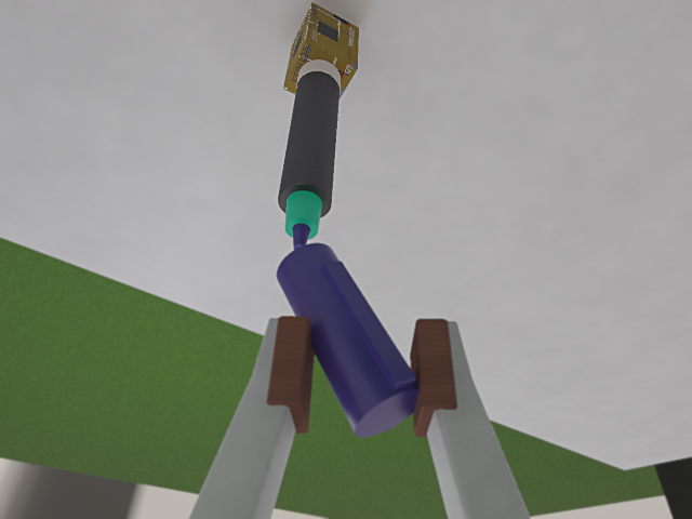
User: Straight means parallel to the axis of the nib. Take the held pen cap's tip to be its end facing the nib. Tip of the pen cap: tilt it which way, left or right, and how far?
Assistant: 27.2° to the right
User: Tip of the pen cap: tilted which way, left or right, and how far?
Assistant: 27.2° to the left
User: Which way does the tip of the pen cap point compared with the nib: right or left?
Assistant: Left
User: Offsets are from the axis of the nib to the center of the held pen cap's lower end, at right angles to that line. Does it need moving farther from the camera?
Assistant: Yes.
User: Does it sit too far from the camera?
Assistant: No.
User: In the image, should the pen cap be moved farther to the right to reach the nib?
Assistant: No
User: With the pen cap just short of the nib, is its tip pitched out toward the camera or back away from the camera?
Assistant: Back away from the camera
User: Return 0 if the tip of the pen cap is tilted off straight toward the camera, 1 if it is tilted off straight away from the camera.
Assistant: 1
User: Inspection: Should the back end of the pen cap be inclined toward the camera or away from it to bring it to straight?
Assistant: The back end should be inclined 7.5° away from the camera.
